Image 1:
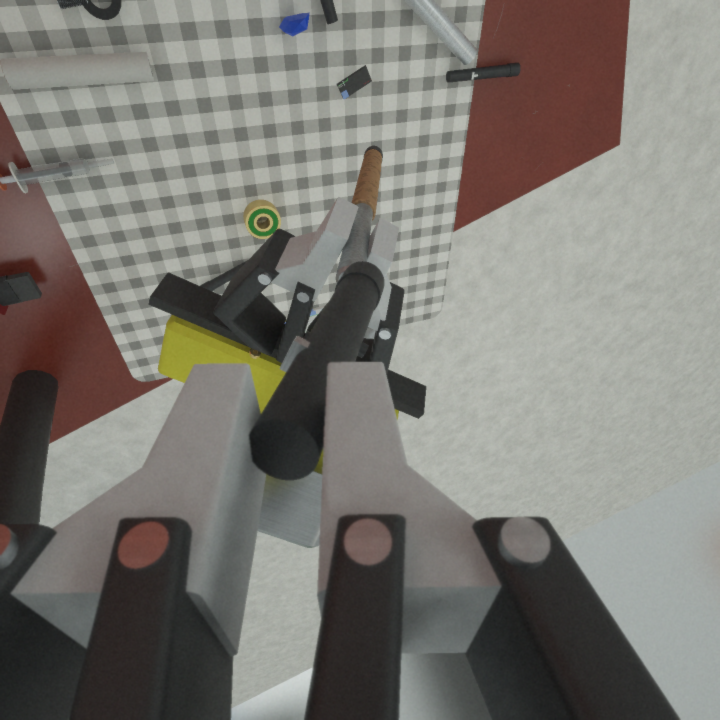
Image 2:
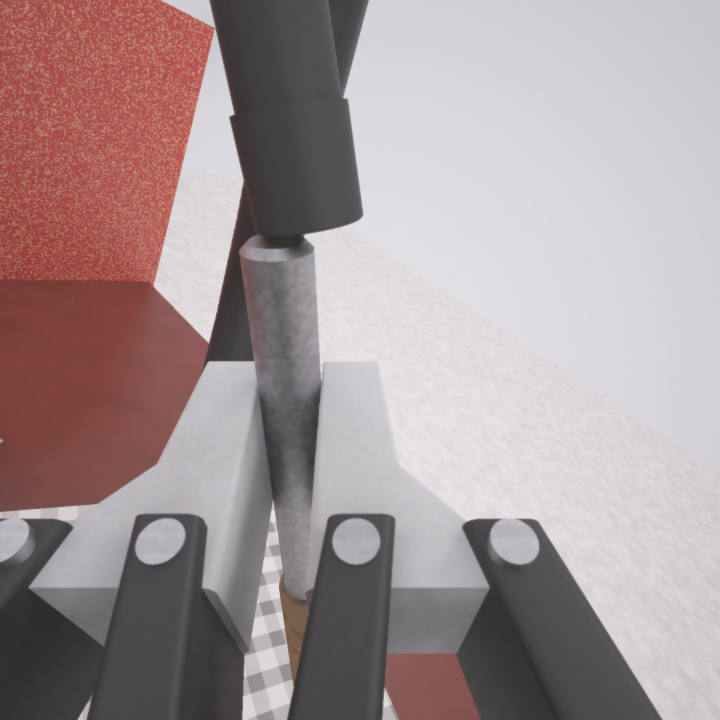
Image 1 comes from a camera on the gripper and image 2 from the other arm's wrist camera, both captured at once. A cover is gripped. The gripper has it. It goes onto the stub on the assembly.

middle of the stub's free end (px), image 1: (349, 280)
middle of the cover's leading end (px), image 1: (363, 282)
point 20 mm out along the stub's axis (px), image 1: (343, 313)
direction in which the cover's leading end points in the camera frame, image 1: [0.15, -0.44, 0.89]
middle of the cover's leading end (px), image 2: (310, 225)
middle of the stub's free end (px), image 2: (276, 240)
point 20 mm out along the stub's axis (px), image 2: (256, 28)
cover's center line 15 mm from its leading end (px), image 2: (283, 78)
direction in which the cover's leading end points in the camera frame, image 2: [0.14, 0.90, 0.42]
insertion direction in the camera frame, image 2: [0.00, 0.86, 0.52]
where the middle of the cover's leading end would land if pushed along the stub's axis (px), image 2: (310, 235)
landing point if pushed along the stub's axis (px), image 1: (363, 280)
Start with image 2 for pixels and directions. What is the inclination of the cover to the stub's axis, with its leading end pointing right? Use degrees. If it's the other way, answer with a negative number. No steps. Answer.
7.1
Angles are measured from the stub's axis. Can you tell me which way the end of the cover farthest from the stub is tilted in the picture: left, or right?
Left
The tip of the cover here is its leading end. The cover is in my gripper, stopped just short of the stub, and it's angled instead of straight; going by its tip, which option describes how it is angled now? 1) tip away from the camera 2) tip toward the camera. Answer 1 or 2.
2
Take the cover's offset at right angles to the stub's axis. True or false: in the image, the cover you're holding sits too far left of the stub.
False
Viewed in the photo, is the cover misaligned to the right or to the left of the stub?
Right
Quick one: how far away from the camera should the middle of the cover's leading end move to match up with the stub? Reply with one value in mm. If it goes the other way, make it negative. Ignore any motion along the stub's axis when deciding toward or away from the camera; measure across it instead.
-1
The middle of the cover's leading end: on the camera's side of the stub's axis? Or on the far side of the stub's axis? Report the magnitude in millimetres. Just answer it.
1 mm to the far side
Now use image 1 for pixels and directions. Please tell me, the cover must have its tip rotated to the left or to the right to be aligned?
To the left.
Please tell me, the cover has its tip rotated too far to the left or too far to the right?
Too far to the right.
